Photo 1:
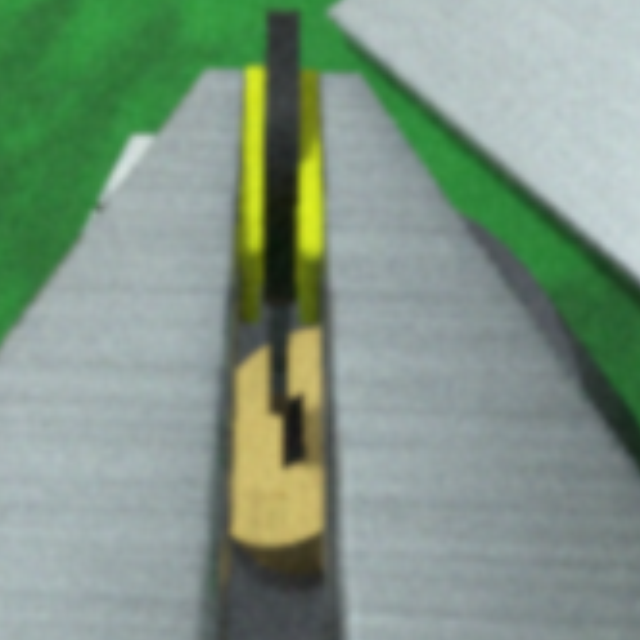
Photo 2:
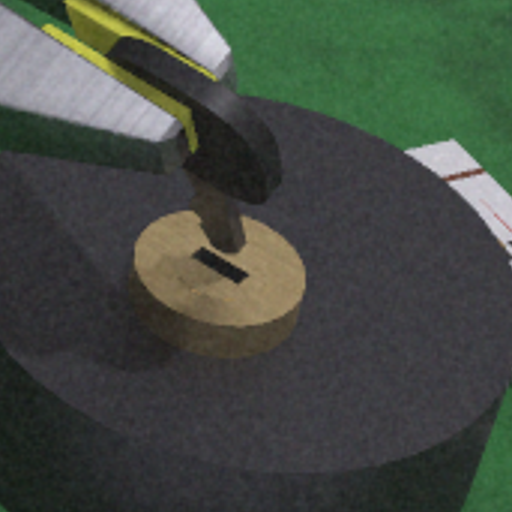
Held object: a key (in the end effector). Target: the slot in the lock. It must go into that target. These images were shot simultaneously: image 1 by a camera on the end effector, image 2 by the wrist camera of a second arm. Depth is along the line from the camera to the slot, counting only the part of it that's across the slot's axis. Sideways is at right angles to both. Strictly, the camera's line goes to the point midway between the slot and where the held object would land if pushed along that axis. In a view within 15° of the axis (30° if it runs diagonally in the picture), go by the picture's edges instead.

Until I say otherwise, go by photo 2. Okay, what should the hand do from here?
Swing the key's rear end 10.6° to the right and 28.9° further from the camera, pivoting on its tip. Shift the key 0.06 cm further from the camera. Then slide it straight in.
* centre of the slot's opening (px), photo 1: (293, 430)
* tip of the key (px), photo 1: (278, 407)
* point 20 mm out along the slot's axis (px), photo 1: (191, 322)
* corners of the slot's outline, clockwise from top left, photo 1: (280, 400), (304, 392), (306, 462), (281, 470)
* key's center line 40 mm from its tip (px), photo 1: (282, 112)
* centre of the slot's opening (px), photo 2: (219, 265)
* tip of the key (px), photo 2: (222, 244)
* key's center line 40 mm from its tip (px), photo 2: (186, 101)
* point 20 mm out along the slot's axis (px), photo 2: (246, 146)
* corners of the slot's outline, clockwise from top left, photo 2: (189, 256), (202, 246), (250, 274), (238, 285)
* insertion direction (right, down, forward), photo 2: [-0.10, 0.79, 0.60]
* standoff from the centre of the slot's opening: 0.42 cm
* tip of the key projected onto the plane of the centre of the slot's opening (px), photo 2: (217, 268)
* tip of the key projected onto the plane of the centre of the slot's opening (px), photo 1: (298, 428)
